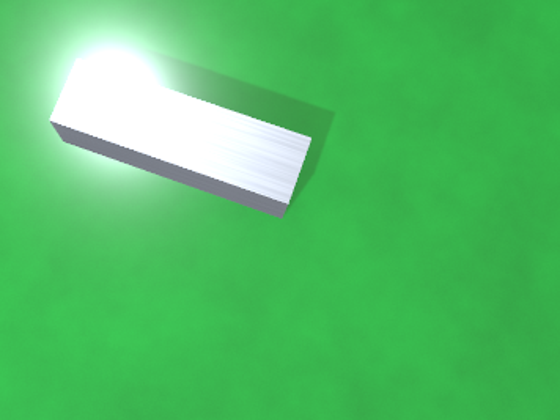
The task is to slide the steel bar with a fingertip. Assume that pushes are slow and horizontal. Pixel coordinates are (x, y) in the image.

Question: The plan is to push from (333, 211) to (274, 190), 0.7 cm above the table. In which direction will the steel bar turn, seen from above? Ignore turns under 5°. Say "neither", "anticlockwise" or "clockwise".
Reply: neither
